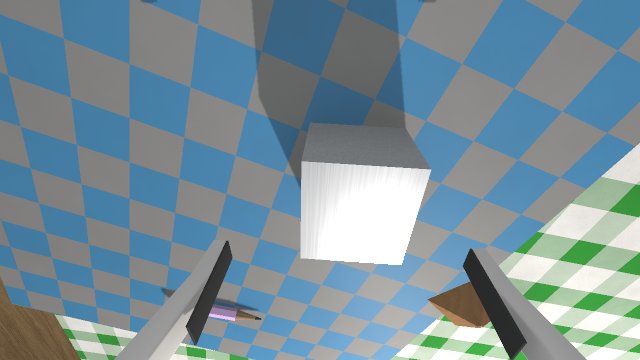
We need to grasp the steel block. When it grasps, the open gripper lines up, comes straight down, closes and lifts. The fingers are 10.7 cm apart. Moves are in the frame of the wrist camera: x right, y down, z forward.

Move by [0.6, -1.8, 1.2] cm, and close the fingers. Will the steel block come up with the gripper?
Yes.
